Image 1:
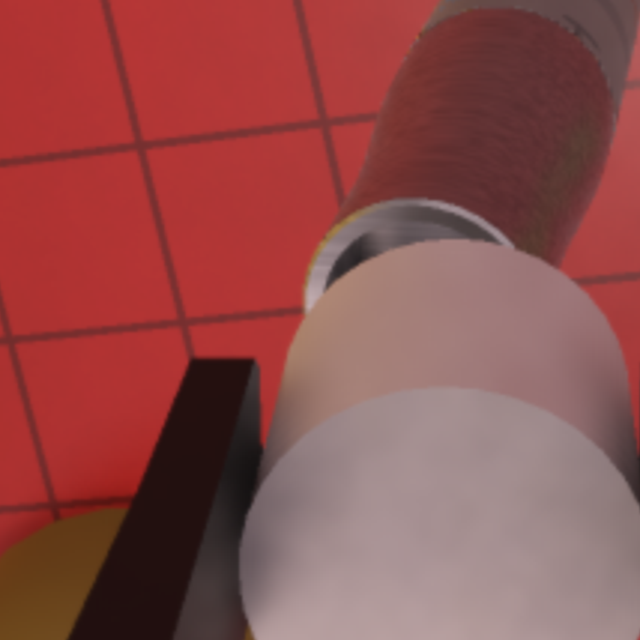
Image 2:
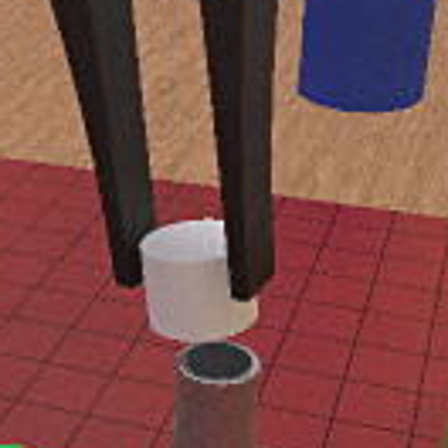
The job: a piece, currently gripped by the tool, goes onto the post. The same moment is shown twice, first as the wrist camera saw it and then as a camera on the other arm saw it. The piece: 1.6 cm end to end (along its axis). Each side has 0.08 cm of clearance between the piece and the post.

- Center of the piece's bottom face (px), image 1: [455, 396]
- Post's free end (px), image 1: [420, 314]
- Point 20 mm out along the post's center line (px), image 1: [343, 502]
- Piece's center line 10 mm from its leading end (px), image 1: [450, 499]
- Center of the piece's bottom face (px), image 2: [203, 317]
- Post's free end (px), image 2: [218, 360]
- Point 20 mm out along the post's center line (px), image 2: [223, 268]
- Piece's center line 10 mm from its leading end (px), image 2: [198, 270]
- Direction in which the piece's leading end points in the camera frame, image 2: [0.14, 0.91, 0.39]
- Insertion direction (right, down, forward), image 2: [0.01, 0.88, 0.47]
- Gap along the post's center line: 8.1 mm
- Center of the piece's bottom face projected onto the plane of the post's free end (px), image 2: [201, 353]
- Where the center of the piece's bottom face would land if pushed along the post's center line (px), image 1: [478, 328]

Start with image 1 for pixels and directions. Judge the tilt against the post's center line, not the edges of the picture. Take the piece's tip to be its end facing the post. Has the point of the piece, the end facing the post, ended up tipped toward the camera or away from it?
Away from it

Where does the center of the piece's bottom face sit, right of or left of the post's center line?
Right

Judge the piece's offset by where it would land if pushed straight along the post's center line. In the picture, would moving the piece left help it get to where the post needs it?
Yes

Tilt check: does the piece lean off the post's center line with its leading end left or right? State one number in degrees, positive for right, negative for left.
-8

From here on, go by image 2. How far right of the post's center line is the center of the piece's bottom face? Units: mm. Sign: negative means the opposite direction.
-3.2
